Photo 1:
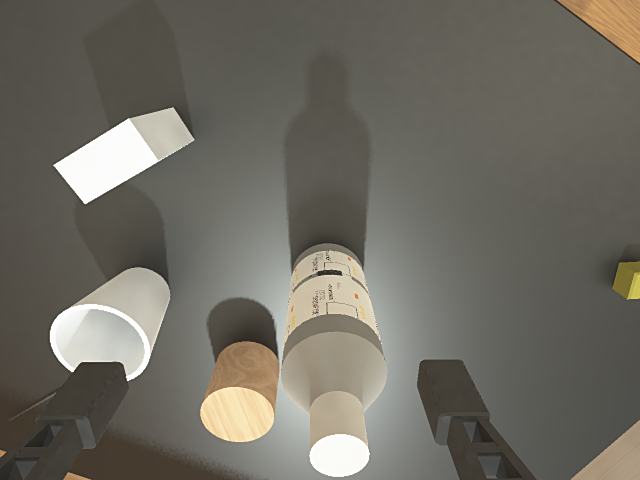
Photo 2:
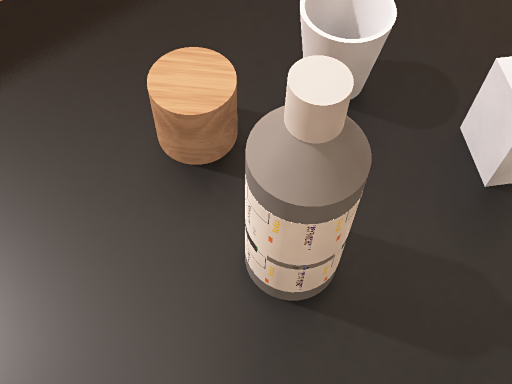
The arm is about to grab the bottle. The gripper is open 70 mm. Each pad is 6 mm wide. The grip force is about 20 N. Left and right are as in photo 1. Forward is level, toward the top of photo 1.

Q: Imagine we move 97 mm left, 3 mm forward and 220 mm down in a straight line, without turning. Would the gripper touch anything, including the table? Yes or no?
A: Yes
